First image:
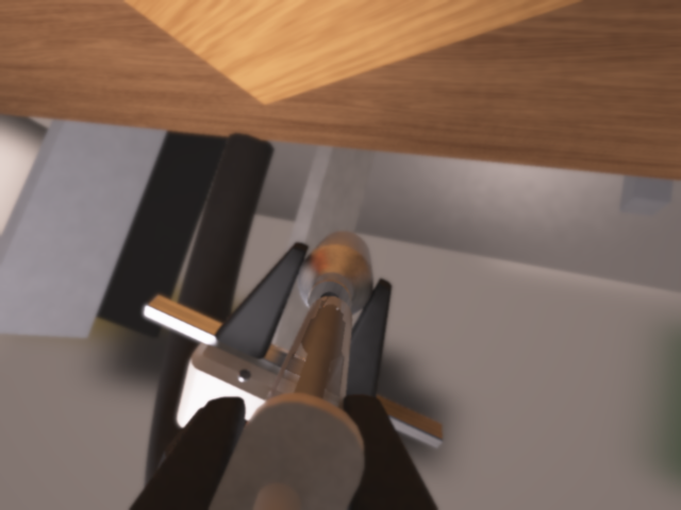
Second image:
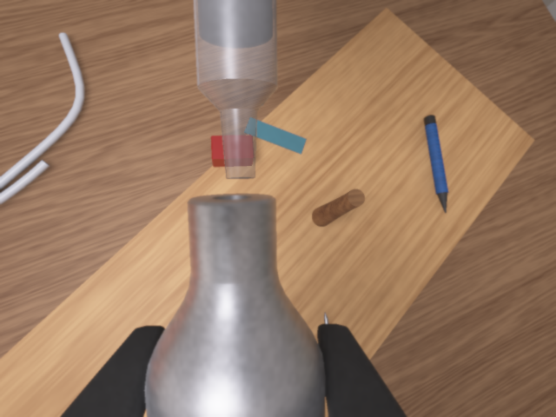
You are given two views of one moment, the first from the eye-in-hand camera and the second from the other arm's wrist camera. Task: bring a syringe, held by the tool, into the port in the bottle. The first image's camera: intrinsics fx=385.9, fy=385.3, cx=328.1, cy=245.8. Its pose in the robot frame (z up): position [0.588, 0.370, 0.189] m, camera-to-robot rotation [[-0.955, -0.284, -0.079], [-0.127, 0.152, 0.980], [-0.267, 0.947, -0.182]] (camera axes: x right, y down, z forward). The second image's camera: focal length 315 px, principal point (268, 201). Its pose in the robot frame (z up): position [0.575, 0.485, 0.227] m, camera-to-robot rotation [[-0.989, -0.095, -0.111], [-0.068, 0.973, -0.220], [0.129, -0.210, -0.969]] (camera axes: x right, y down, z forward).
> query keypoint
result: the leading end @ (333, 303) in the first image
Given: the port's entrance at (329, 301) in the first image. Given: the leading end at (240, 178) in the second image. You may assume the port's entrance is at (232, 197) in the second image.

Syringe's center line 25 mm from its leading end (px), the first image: (324, 338)
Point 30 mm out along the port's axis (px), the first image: (316, 342)
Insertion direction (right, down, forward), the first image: [0.09, -0.13, 0.99]
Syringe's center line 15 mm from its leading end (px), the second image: (237, 66)
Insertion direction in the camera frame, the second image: [0.02, 0.99, 0.12]
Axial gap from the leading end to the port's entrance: 0.0026 m
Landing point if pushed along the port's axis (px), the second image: (241, 196)
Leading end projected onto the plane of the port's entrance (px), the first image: (334, 301)
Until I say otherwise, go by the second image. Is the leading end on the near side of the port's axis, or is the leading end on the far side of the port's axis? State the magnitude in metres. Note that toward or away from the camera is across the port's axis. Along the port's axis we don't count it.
Far side, 0.0006 m
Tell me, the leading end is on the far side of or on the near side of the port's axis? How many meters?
Far side, 0.0006 m
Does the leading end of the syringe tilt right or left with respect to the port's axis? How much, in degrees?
0°
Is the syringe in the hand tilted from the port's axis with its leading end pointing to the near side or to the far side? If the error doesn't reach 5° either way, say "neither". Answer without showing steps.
neither
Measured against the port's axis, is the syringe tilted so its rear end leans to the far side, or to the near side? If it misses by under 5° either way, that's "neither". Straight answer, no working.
neither
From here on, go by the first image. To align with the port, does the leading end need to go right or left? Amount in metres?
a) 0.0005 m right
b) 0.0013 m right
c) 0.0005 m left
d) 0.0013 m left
d
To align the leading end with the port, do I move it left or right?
Left
